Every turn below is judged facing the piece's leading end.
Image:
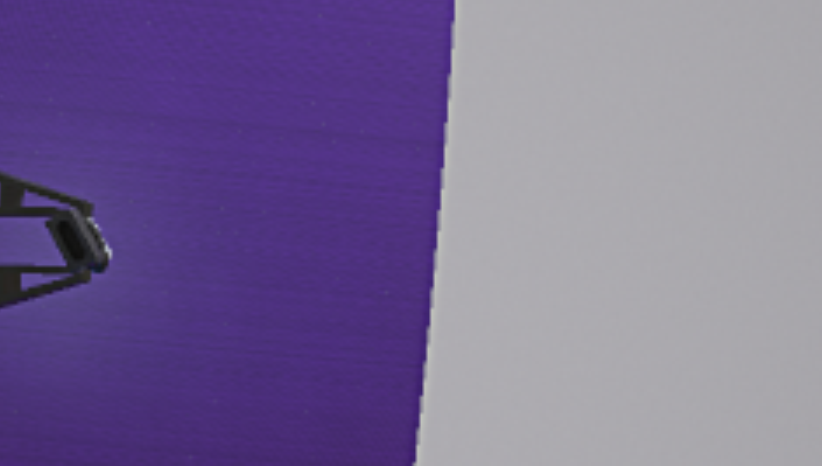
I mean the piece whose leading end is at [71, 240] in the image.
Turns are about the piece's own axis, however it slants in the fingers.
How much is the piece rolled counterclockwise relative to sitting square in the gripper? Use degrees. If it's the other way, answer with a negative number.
30.3
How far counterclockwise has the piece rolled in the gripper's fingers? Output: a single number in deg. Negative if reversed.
30.3
